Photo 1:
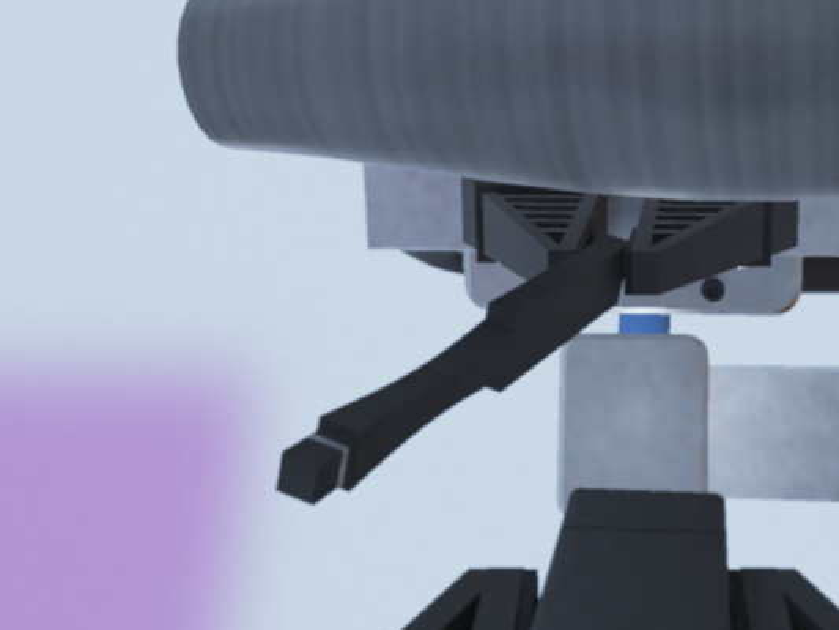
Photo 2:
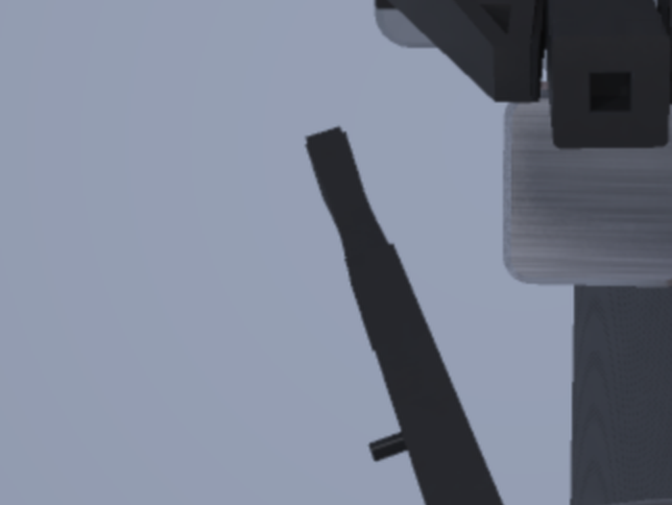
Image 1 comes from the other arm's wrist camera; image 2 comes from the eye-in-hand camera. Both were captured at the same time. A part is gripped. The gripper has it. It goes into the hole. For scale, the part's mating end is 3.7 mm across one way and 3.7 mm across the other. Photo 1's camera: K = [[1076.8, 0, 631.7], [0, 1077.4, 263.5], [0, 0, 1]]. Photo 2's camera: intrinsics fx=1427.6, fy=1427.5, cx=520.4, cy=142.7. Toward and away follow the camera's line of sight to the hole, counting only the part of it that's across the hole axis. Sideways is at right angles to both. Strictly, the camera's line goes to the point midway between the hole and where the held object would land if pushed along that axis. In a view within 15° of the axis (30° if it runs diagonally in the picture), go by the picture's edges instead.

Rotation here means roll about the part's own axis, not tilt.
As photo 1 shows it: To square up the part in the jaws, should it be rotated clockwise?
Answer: no
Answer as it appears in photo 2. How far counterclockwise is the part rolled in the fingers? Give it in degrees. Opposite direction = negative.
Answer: 14.0
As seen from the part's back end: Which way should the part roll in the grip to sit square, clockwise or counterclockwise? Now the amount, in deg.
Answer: clockwise, 14.0°
